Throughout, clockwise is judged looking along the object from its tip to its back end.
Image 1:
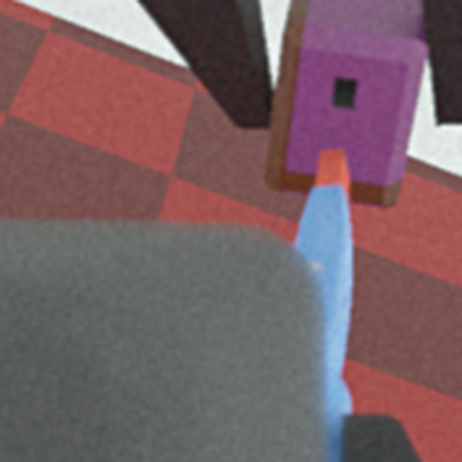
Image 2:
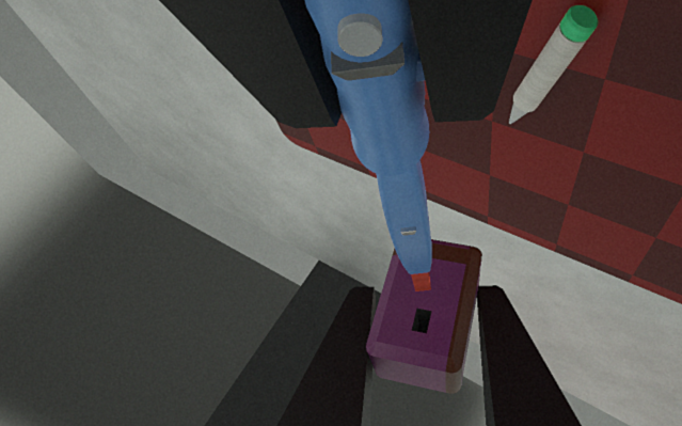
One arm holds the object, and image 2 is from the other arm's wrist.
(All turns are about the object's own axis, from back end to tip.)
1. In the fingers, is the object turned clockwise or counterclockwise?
clockwise
